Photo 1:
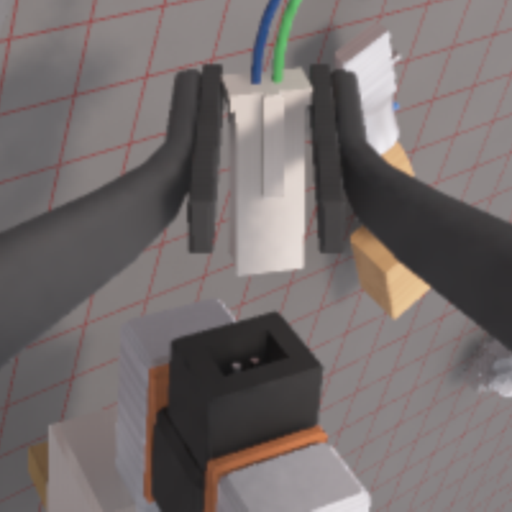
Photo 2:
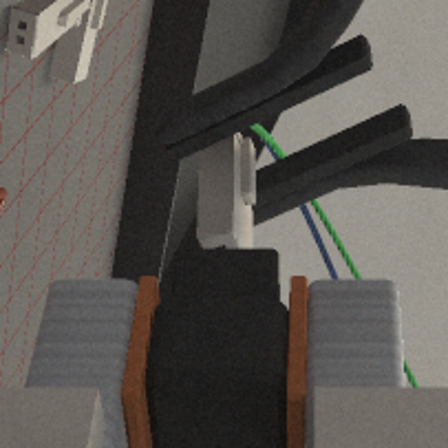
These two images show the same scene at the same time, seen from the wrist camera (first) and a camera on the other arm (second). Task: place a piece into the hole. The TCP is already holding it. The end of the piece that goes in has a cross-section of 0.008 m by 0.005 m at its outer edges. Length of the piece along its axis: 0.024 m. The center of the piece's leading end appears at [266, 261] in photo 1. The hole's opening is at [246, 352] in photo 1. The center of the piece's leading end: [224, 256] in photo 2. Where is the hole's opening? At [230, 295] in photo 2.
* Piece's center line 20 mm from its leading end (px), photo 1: [266, 111]
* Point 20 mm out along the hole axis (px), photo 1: [257, 208]
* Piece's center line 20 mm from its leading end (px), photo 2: [226, 164]
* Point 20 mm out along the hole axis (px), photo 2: [238, 201]
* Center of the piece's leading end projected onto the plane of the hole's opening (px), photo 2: [219, 311]
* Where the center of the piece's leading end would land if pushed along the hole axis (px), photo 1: [260, 339]
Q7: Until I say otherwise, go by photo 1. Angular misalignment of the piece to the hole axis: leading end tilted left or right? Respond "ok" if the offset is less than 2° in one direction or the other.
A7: Right
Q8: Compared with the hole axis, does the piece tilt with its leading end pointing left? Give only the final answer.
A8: No
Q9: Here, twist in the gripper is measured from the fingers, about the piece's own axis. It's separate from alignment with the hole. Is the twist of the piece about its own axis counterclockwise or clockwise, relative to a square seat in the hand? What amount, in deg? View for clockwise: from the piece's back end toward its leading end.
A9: Counterclockwise, 11.9°
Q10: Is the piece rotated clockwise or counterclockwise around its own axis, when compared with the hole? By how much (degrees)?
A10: Clockwise, 15.9°
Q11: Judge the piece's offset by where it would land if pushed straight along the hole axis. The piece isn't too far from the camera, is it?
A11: Yes, it is.
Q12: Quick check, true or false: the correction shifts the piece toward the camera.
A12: True
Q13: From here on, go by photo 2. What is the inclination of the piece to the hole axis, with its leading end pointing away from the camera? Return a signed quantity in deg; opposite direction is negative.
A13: 2.7
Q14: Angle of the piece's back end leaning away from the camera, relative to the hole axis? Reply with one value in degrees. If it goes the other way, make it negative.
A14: -2.7
